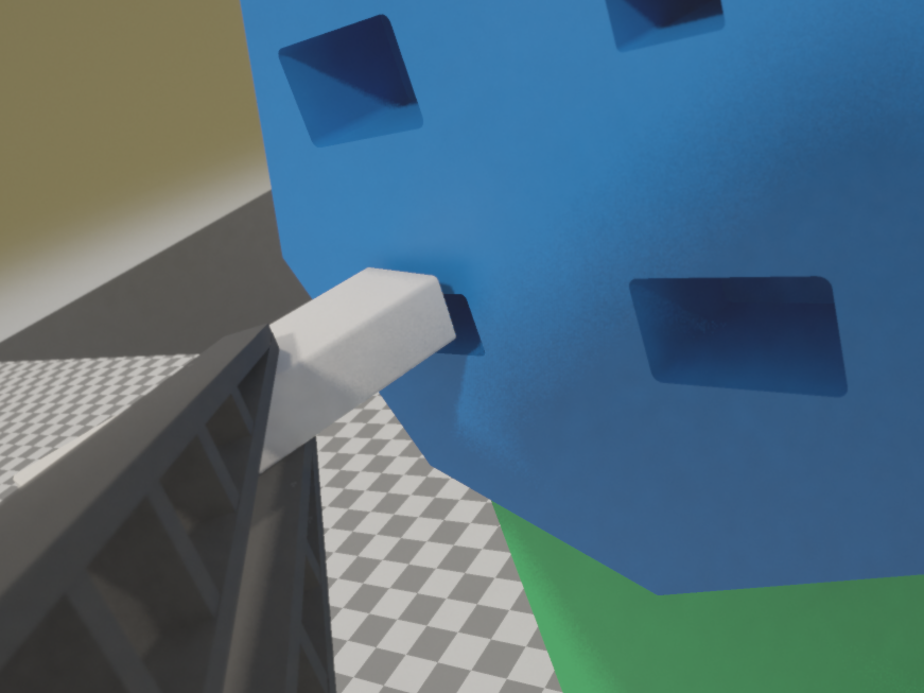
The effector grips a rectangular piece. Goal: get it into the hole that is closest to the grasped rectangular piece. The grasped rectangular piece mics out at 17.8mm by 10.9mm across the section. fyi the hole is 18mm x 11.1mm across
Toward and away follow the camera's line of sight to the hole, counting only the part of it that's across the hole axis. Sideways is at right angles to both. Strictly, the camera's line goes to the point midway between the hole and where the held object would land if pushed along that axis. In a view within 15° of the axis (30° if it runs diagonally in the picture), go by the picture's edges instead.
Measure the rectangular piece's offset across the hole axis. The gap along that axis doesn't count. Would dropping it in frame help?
Yes
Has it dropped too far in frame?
No
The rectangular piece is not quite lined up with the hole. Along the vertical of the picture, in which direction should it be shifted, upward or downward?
Downward
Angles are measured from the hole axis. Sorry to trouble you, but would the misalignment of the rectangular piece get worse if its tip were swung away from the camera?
No
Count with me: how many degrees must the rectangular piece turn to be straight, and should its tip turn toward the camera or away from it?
5.6 degrees, away from the camera.
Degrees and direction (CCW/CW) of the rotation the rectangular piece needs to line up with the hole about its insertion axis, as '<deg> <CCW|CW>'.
3.1 CCW
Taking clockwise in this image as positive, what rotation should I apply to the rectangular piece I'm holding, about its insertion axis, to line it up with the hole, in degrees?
-3.1°
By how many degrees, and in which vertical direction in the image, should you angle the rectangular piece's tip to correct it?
2.8° up
